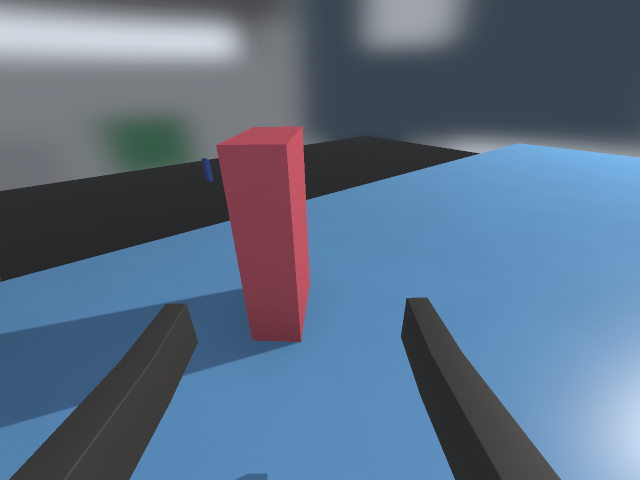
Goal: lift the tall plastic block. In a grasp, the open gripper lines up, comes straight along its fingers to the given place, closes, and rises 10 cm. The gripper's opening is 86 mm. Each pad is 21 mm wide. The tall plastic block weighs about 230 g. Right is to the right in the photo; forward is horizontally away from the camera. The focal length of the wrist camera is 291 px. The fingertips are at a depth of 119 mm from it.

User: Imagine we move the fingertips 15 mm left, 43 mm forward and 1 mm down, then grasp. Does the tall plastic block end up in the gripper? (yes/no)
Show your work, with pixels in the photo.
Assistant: Open fingertips: [195, 268] and [354, 264]
Their height above the table: 61 mm
Way in: clear.
Between the pads: nothing. They close 3 mm short of it.
Answer: no
